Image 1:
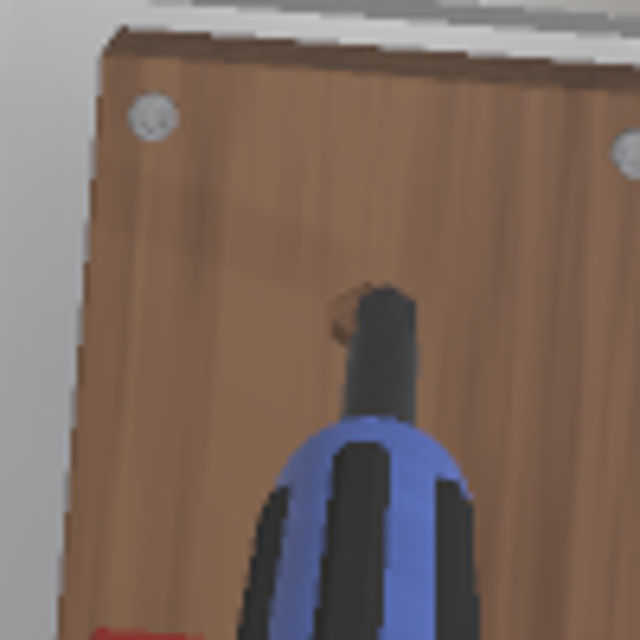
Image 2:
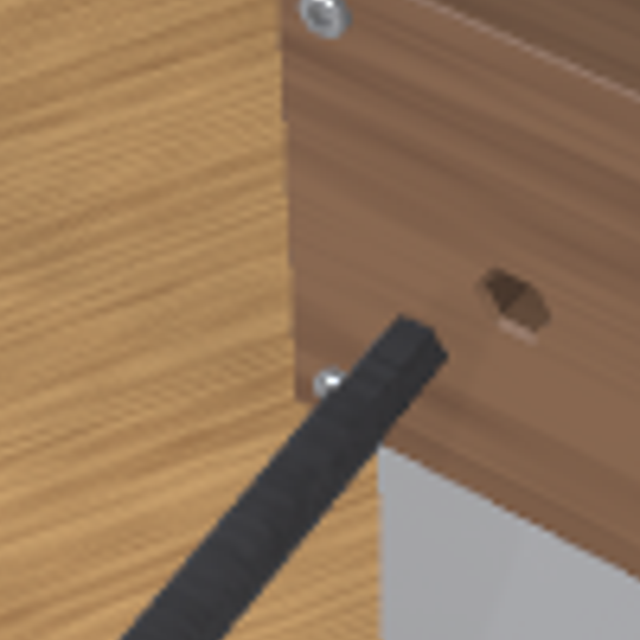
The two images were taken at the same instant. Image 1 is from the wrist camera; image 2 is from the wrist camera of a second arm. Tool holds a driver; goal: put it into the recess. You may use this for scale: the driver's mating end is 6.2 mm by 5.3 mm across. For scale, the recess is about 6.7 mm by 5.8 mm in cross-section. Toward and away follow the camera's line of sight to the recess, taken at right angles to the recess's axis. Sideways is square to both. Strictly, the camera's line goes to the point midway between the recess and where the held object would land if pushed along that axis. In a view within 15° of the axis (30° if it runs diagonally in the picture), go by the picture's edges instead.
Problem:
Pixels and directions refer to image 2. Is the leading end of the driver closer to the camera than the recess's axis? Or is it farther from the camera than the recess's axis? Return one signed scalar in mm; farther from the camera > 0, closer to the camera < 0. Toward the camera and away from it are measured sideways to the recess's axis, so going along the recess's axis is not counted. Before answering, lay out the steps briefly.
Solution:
Image 2: tip at (419, 340), recess at (514, 306)
Image 1: tip at (385, 315), recess at (364, 326)
Let g be the gap along the axis, d the offset away from image 2's camera, and s the offset to the right in image 2
s ≈ -4.0 mm
In image 2 it looks 7.4 mm out along the axis: 0.82 g + 0.58 d = 7.4
In image 1 it looks 1.9 mm across the axis (right is positive): -0.88 d - 0.47 s = 1.9
Solving: g = 9.0 mm, d = 0.0 mm
Final answer: 0.0
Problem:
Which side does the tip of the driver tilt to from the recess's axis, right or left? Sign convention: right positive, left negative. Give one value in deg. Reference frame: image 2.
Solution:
-2
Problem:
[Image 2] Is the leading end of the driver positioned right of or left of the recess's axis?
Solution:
Left
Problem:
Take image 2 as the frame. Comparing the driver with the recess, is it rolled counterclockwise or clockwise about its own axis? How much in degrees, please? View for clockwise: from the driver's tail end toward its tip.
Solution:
0°
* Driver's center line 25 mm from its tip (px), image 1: (379, 407)
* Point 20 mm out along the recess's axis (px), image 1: (361, 387)
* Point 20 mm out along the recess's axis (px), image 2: (379, 457)
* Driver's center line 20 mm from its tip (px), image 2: (285, 501)
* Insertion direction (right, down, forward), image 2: [0.60, -0.55, 0.57]
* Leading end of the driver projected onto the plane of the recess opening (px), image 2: (479, 274)
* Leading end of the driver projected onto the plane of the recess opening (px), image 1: (386, 290)
